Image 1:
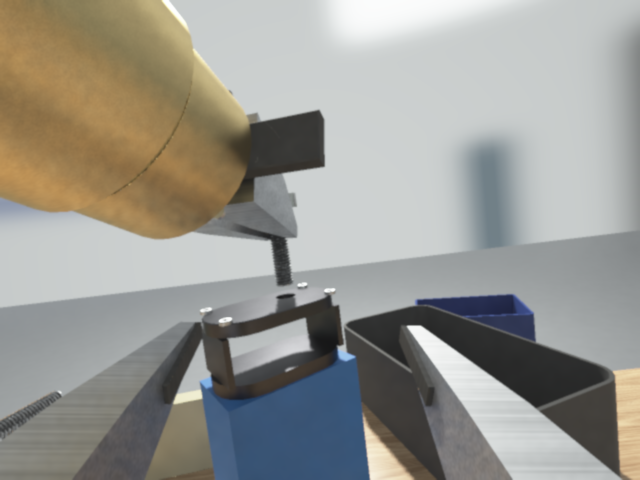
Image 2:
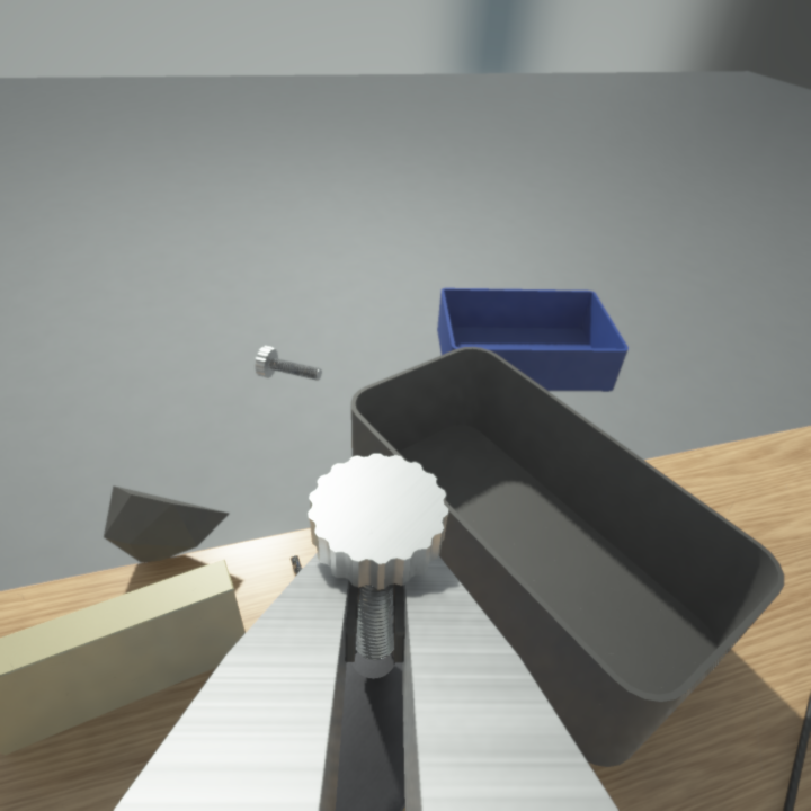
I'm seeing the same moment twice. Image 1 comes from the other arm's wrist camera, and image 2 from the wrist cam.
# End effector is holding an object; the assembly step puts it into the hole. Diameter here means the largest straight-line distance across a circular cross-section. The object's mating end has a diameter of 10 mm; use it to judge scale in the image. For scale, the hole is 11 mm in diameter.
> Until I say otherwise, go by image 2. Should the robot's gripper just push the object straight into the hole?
Yes. It's lined up and straight, so guide it straight in.
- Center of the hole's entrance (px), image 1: [285, 296]
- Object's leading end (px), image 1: [284, 284]
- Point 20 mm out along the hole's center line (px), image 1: [280, 259]
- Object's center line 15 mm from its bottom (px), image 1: [281, 257]
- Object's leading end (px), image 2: [375, 640]
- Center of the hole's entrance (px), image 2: [373, 654]
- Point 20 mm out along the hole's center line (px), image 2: [374, 610]
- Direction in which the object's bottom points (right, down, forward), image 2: [-0.05, 0.76, 0.65]
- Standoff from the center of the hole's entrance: 6 mm
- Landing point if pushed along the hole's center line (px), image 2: [374, 653]
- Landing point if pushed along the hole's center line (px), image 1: [286, 295]

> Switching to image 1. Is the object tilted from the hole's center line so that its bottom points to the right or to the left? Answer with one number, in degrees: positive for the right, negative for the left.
0
